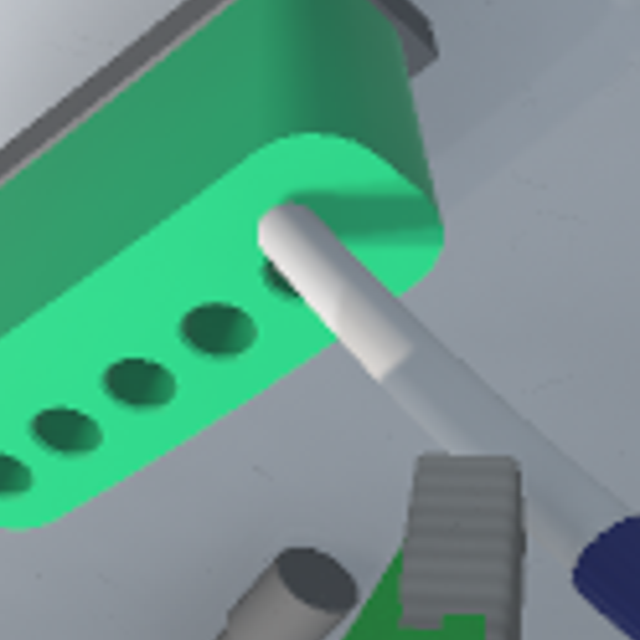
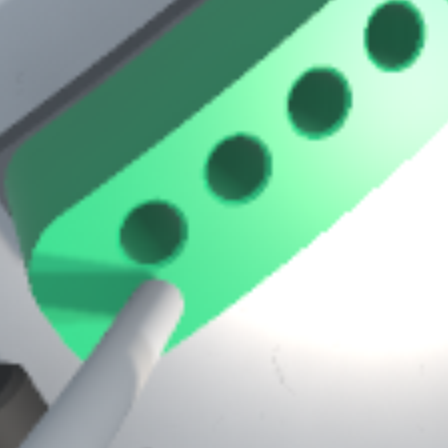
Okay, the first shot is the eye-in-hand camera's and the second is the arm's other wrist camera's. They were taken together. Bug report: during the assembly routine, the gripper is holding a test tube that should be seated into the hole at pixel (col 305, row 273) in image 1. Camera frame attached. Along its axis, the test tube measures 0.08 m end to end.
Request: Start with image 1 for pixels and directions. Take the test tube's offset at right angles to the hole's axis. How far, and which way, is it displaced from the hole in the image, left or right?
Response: 2.3 mm left

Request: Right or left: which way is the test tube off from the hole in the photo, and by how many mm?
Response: Left, 2.3 mm

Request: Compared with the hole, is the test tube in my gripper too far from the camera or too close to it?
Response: It's too close to the camera.

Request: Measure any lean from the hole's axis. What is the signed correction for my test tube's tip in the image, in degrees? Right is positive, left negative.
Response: 24°

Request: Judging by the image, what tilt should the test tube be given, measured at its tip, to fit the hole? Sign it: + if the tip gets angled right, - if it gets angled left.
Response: 24°

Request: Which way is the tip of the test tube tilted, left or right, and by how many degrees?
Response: Left, 24 degrees

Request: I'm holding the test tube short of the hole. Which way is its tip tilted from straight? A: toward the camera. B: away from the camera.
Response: B

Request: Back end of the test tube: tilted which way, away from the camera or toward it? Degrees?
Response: Toward the camera, 2°
